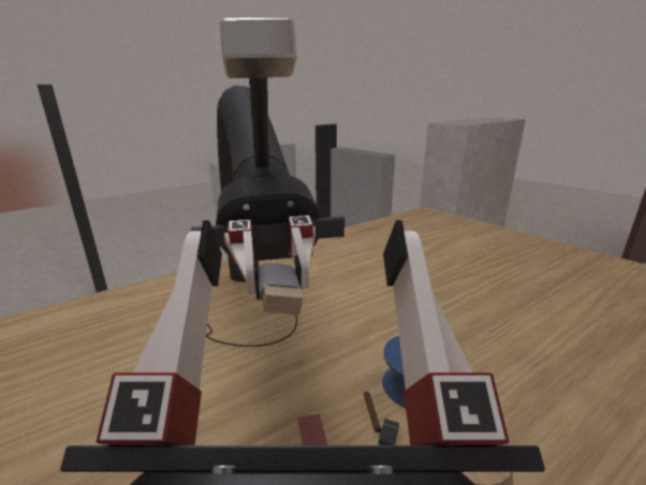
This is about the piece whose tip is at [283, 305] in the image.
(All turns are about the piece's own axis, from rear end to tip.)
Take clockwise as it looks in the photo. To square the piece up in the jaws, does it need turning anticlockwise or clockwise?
anticlockwise

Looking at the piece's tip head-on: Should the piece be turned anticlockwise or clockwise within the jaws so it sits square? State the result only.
anticlockwise
